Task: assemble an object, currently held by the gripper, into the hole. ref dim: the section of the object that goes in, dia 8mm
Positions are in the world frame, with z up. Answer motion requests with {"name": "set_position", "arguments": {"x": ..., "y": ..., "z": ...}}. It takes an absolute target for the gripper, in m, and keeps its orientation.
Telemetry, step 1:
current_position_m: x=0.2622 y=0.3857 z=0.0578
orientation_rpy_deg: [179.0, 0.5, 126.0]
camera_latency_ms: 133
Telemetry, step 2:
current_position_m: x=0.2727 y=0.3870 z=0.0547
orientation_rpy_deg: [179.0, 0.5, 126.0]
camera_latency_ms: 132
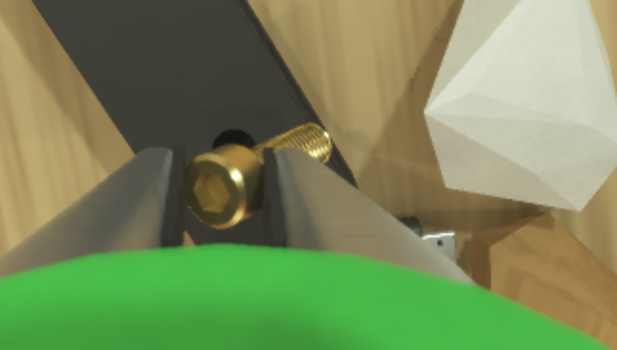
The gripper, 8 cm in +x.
{"name": "set_position", "arguments": {"x": 0.3527, "y": 0.3870, "z": 0.0547}}
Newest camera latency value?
132 ms
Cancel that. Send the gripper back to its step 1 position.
{"name": "set_position", "arguments": {"x": 0.2622, "y": 0.3857, "z": 0.0578}}
